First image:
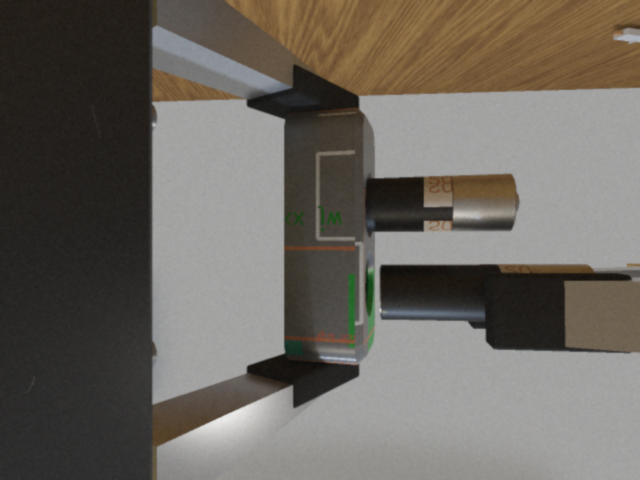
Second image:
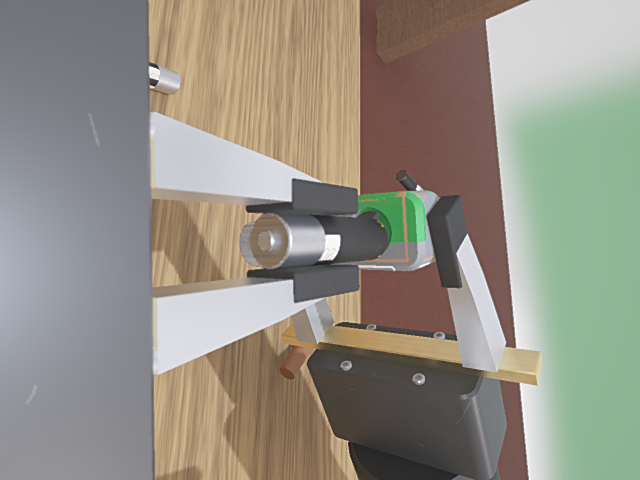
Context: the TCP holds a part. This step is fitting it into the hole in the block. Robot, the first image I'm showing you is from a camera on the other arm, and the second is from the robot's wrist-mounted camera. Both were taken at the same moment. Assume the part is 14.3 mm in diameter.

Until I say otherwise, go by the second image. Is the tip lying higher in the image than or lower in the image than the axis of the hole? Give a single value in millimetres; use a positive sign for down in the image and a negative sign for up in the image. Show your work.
Tip at (369, 239), hole at (368, 232)
Gap along the axis ≈ 2.9 mm
Pushed straight in, it lands at (373, 238)
Its miss has a component of 6.7 px down in the image
Scale that way ≈ 2.88 px/mm
Offset = 6.7 / 2.88 = 2.3 mm
Final answer: 2.3
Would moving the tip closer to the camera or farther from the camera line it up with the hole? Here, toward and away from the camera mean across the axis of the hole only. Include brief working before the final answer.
The second image: tip at (369, 239), hole at (368, 232)
The first image: tip at (379, 291), hole at (369, 283)
Let g be the gap along the axis, d the offset away from the second image's camera, and s the offset downward in the second image
s ≈ 2.3 mm
In the second image it looks 0.1 mm out along the axis: 0.49 g + 0.87 d - 0.01 s = 0.1
In the first image it looks 2.6 mm out along the axis: 0.99 g - 0.03 d - 0.12 s = 2.6
Solving: g = 2.9 mm, d = -1.5 mm
Final answer: farther
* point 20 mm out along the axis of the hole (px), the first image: (447, 285)
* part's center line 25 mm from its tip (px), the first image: (480, 292)
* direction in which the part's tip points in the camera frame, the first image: [-0.99, 0.01, 0.16]
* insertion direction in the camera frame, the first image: [-0.97, 0.00, 0.25]
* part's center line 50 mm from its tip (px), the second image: (268, 240)
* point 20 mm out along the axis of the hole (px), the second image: (337, 238)
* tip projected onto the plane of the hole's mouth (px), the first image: (368, 291)
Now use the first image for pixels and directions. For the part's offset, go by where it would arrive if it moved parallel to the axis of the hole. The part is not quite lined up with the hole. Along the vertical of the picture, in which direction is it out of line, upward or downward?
Downward
